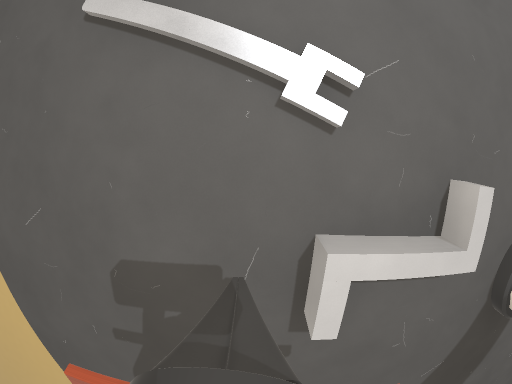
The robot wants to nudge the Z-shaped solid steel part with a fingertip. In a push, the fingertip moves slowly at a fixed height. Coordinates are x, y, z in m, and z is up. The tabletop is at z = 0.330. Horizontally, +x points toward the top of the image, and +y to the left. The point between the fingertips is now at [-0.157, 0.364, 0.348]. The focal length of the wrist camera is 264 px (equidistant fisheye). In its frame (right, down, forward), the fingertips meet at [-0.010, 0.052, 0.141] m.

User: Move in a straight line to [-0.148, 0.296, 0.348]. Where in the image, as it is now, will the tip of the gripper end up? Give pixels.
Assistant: [359, 268]

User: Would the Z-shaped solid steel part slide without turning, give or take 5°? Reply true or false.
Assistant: true

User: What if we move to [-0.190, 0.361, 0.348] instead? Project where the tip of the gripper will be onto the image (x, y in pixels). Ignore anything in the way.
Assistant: [246, 330]

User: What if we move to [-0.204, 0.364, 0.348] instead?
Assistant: [241, 346]

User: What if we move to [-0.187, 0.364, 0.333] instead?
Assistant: [241, 313]

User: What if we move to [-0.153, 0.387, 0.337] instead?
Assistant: [203, 268]

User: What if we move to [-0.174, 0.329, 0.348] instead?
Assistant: [299, 309]

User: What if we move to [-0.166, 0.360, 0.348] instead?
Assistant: [246, 298]
